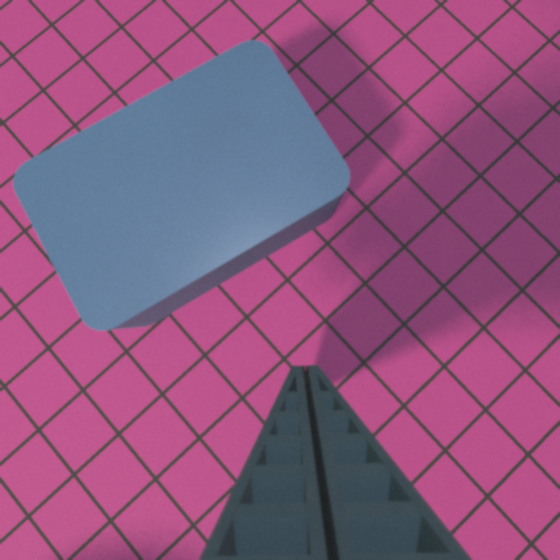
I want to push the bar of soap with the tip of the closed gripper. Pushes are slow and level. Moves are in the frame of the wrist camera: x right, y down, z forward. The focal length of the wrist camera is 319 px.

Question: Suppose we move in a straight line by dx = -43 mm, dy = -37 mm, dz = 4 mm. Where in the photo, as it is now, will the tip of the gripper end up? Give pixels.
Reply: (171, 269)

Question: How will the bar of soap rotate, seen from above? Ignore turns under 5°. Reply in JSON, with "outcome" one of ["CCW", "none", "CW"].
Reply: {"outcome": "CW"}

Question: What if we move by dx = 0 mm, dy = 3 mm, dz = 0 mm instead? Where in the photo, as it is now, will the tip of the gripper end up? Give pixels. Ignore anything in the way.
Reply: (304, 395)
